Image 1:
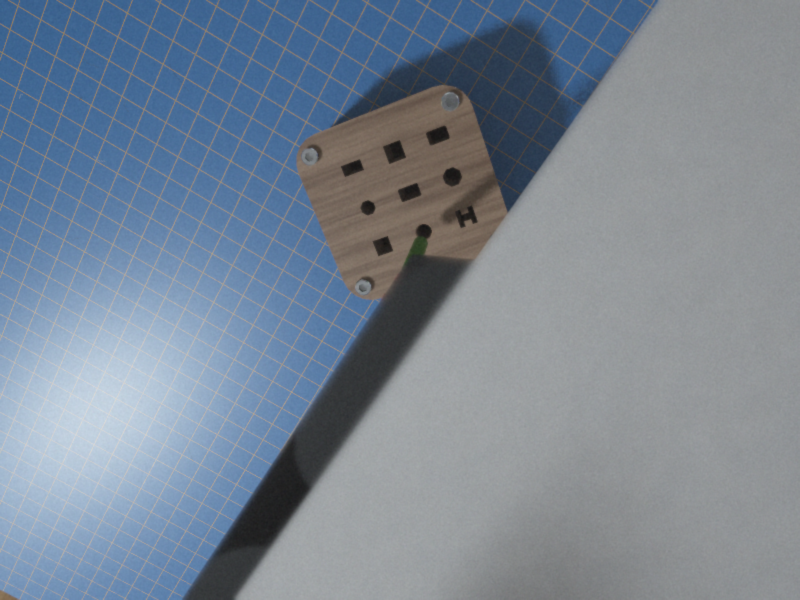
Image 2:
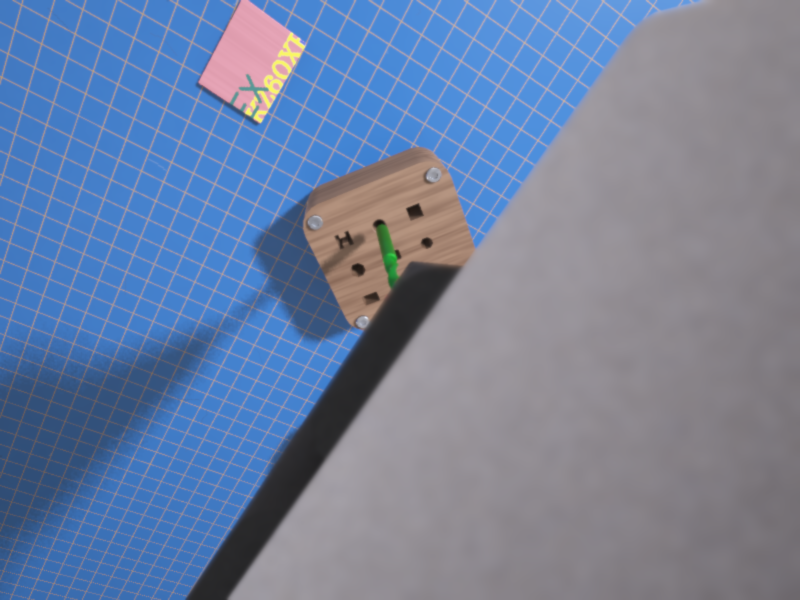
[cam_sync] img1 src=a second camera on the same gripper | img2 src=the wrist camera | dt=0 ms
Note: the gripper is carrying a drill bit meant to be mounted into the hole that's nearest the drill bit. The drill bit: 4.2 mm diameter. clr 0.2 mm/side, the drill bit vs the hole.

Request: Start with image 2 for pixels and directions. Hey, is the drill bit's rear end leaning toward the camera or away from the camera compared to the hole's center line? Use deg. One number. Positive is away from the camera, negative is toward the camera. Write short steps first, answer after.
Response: Leading end at [382, 230]
30 mm back along its center line: [391, 264]
If it were straight, that would be at [389, 263]
The difference has a component of 1.0 px away from the camera
At about 3.18 px/mm, that's 1.0 / 3.18 = 0.3 mm
Its rear end leans asin(0.3 / 30) = 1° that way, so its leading end points toward the camera
Answer: +1
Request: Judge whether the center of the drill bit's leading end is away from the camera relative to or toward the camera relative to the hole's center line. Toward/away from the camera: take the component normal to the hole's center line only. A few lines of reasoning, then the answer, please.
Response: Image 2: leading end at [382, 230], hole at [379, 226]
Image 1: leading end at [420, 243], hole at [424, 231]
Let g be the gap along the axis, d the offset away from image 2's camera, and s the offset to the right in image 2
s ≈ 0.7 mm
In image 2 it looks 1.5 mm out along the axis: 0.32 g + 0.95 d - 0.01 s = 1.5
In image 1 it looks 3.4 mm out along the axis: 0.22 g - 0.89 d + 0.4 s = 3.4
Solving: g = 8.7 mm, d = -1.4 mm
Answer: toward
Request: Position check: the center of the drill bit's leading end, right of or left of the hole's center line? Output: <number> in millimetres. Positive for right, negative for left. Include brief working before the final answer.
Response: Leading end at [382, 230], hole at [379, 226]
Gap along the axis ≈ 8.6 mm
Pushed straight in, it lands at [380, 222]
Its miss has a component of 2.0 px right
Scale that way ≈ 2.83 px/mm
Offset = 2.0 / 2.83 = 0.7 mm
Answer: +0.7
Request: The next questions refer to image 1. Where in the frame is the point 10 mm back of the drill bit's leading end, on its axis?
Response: [417, 251]
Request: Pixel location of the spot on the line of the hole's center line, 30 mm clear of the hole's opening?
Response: [417, 256]
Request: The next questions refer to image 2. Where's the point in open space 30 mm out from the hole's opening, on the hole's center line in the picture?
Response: [385, 257]
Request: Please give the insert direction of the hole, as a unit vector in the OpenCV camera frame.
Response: [-0.10, -0.44, 0.89]
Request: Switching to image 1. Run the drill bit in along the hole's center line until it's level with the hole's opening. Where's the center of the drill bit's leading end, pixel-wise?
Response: [422, 236]
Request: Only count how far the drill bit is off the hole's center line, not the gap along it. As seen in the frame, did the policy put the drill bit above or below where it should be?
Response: Below
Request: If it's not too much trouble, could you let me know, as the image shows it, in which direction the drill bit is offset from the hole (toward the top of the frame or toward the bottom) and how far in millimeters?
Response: Toward the bottom of the frame, 1.5 mm
